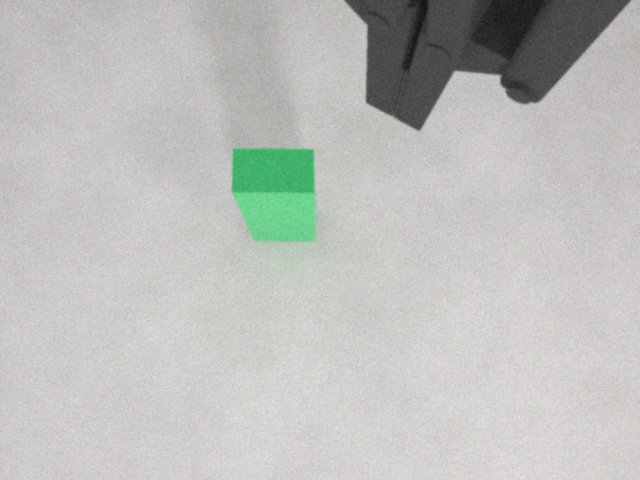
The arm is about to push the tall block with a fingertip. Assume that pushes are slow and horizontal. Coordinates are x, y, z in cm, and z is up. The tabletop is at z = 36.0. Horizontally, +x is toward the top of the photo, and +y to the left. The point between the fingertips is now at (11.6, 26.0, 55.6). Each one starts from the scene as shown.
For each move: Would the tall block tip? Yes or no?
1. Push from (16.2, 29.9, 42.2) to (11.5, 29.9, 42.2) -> Yes
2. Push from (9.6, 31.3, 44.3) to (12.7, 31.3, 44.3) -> Yes
